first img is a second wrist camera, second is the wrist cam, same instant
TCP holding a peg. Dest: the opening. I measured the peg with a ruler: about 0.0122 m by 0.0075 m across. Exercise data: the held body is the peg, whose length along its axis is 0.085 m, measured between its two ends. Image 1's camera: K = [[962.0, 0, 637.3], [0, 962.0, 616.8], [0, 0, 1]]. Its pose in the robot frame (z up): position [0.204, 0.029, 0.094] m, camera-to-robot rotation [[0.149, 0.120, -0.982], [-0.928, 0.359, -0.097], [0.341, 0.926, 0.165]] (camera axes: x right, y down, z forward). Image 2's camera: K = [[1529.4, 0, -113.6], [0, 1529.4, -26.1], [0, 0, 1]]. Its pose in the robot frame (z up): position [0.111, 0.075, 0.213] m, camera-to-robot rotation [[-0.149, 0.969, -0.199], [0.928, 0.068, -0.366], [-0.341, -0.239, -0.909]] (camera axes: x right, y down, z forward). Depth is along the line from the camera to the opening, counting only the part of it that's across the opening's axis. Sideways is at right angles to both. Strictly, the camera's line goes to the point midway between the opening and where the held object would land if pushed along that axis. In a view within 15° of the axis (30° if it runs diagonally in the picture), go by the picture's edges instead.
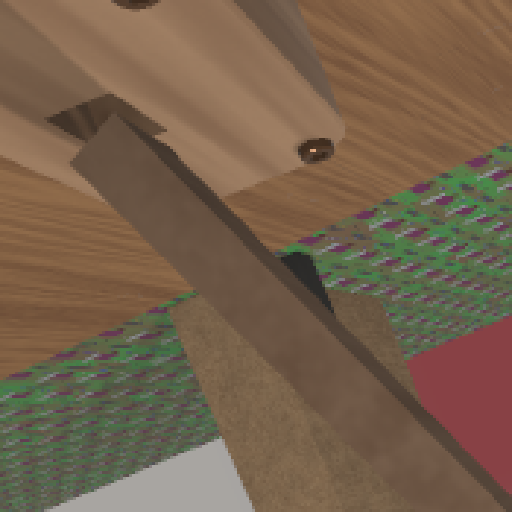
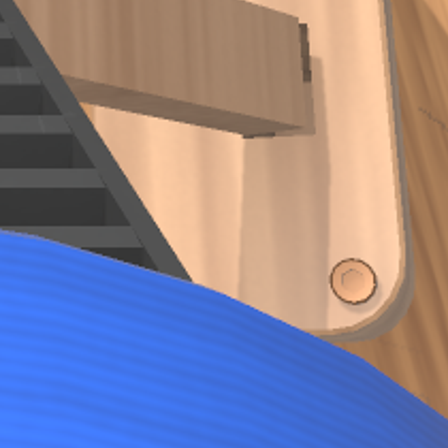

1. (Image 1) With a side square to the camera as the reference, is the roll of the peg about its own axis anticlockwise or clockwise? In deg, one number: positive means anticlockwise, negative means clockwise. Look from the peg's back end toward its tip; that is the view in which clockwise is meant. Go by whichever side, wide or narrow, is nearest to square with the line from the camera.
10
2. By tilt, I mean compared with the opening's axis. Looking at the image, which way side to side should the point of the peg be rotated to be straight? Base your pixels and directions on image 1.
Right
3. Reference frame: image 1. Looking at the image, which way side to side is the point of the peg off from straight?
Left
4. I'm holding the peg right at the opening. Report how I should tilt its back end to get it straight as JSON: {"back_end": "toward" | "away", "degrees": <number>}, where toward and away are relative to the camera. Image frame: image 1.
{"back_end": "away", "degrees": 9}
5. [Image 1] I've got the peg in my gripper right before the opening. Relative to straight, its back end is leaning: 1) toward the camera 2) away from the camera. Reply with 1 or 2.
1
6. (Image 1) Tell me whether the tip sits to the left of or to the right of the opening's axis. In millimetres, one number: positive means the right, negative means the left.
-0.1
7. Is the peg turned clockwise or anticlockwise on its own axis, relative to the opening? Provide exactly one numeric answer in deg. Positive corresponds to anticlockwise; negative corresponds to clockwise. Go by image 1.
0
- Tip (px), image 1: (121, 154)
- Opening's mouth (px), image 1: (109, 125)
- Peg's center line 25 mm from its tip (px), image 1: (284, 319)
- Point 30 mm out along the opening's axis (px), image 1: (218, 381)
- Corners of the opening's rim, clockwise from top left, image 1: (43, 119), (110, 91), (168, 130), (108, 154)
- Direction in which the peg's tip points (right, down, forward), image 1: [-0.69, -0.71, -0.12]
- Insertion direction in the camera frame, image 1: [-0.34, -0.93, -0.16]
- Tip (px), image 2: (271, 76)
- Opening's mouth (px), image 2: (275, 80)
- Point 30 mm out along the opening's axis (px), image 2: (240, 24)
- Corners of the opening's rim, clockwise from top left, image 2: (235, 28), (307, 22), (315, 134), (242, 138)
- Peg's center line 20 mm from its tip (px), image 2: (168, 50)
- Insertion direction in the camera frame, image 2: [0.34, 0.24, 0.91]
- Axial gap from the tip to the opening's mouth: 3.4 mm
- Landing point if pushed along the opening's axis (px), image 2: (275, 82)
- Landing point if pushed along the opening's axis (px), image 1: (108, 124)
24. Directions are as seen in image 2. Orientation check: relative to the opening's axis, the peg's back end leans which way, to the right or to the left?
Left
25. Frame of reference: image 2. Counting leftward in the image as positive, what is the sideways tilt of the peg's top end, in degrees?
24°
